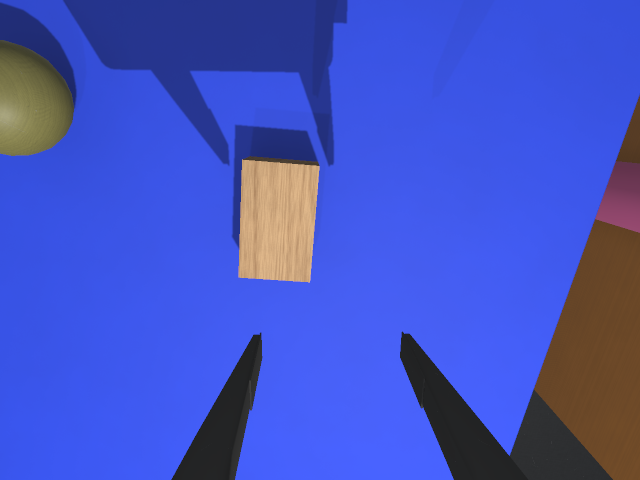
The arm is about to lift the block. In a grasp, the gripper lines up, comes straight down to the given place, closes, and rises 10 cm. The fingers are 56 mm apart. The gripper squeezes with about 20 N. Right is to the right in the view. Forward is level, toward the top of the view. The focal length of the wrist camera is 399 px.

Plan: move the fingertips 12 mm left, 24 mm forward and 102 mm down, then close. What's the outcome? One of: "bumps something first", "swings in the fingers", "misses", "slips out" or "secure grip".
bumps something first
